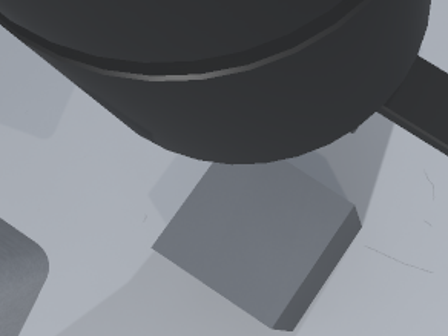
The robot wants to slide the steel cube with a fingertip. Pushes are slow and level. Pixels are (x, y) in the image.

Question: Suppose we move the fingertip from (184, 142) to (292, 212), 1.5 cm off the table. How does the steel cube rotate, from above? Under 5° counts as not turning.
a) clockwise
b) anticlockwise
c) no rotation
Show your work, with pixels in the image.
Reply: In the image, it goes mostly right.
The center of mass is at (266, 236).
The push's line passes above the center of mass.
Pushing right, above the center of mass, turns it clockwise.
Answer: a
